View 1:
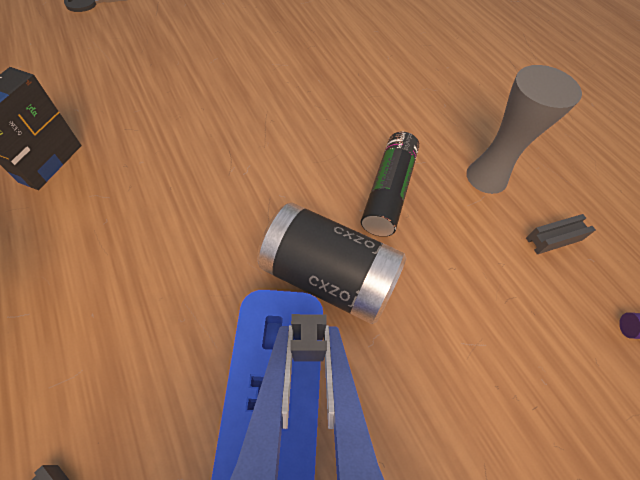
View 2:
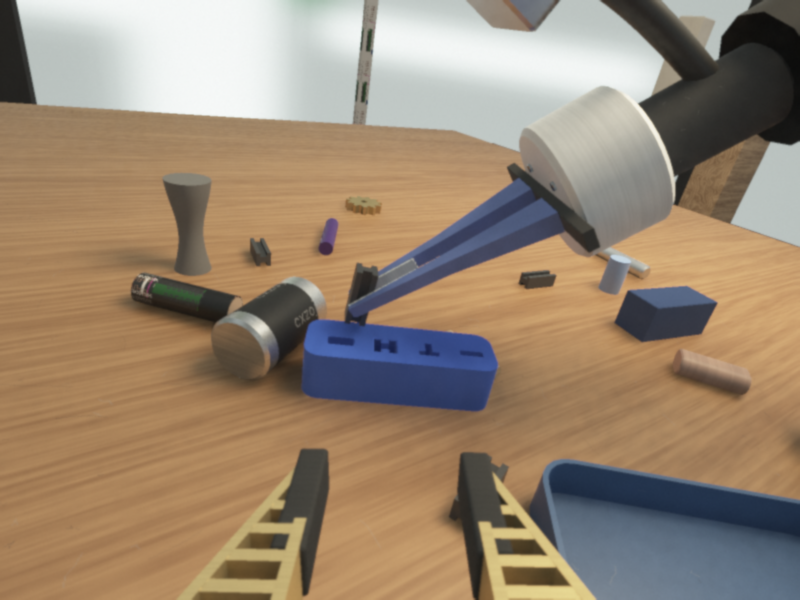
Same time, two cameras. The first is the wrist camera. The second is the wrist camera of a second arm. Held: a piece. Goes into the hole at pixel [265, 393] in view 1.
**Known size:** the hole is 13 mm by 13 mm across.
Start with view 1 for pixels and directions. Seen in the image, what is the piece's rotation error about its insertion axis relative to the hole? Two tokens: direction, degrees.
anticlockwise 3
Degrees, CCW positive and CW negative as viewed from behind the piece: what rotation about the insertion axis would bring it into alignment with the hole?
-3°
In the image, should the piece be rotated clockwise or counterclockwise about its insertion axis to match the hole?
clockwise
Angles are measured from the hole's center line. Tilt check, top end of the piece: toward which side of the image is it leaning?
Left
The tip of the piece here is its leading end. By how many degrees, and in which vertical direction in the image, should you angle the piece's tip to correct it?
7° down
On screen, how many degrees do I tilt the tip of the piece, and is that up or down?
7°, down
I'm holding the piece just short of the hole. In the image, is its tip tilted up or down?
Up
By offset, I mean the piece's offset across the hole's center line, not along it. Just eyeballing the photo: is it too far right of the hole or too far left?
It's too far right.
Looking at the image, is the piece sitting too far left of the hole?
No
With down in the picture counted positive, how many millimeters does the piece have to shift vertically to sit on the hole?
18 mm
